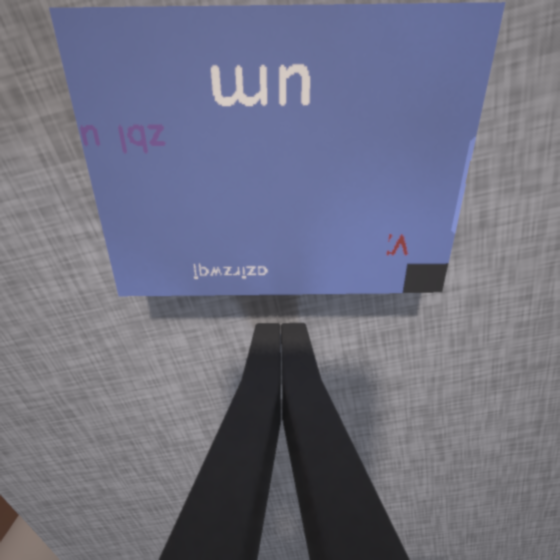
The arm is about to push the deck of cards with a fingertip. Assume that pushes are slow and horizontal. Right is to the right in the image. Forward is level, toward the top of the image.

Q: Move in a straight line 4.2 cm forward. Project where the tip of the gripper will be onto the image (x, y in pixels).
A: (281, 216)

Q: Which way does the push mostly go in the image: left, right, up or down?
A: up

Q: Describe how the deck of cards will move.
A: It slides along with almost no turn.

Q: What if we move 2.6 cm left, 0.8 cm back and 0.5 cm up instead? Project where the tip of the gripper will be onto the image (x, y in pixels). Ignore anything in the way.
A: (202, 373)
